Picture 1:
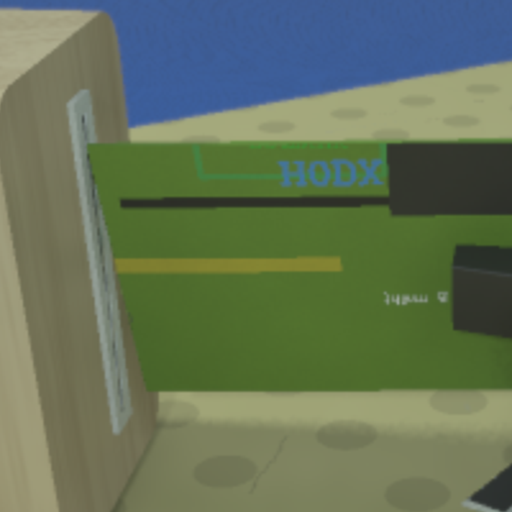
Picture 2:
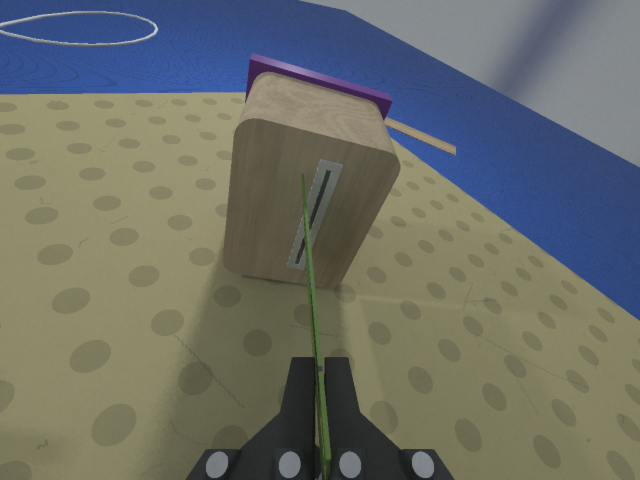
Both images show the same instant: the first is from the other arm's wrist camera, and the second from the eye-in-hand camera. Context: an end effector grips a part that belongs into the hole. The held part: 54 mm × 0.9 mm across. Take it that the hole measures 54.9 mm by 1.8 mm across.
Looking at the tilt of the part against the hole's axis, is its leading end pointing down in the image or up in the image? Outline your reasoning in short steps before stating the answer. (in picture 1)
Leading end at [118, 277]
50 mm back along its center line: [402, 275]
If it were straight, that would be at [400, 288]
The difference has a component of 13.0 px up in the image
At about 5.86 px/mm, that's 13.0 / 5.86 = 2.2 mm
Its tail end leans asin(2.2 / 50) = 3° that way, so its leading end points down in the image
Answer: down

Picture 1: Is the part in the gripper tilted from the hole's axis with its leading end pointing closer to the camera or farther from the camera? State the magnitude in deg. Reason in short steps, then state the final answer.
If it were straight, the part would be seen about 72° from end-on
It's seen about 75° from end-on
Its tail end leans 75 - 72 = 3° farther from the camera, so its leading end points closer to the camera
Answer: closer, 3 deg

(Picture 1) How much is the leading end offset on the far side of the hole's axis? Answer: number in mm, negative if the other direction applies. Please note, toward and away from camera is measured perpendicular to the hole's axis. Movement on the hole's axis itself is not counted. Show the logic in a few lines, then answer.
Picture 1: leading end at [118, 277], hole at [105, 271]
Picture 2: leading end at [305, 228], hole at [310, 224]
Let g be the gap along the axis, d the offset away from picture 1's camera, and s the offset downward in picture 1
s ≈ 1.0 mm
In picture 1 it looks 2.3 mm out along the axis: 0.95 g + 0.31 d = 2.3
In picture 2 it looks -2.3 mm across the axis (right is positive): 0.79 d - 0.62 s = -2.3
Solving: g = 3.1 mm, d = -2.1 mm
Answer: -2.1

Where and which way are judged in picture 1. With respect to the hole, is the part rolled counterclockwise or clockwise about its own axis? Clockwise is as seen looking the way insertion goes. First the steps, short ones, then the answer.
Across its leading end, its midline runs from [87, 152] to [145, 384]
Matched to the hole, that would run from [97, 132] to [138, 406]
So it's rolled about 16° counterclockwise
Answer: counterclockwise
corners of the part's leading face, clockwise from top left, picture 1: [88, 150], [145, 382], [144, 386], [87, 153]
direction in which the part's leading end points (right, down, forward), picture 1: [-1.00, 0.00, 0.05]
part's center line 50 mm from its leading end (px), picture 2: [314, 337]
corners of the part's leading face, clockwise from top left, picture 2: [301, 176], [304, 176], [307, 267], [306, 267]
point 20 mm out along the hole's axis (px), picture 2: [310, 259]
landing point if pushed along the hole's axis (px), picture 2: [305, 223]
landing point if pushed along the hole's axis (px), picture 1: [101, 276]

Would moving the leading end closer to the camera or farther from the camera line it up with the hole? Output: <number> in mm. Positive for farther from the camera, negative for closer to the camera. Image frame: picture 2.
+0.5

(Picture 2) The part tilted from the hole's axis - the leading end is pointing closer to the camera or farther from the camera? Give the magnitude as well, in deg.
0 deg
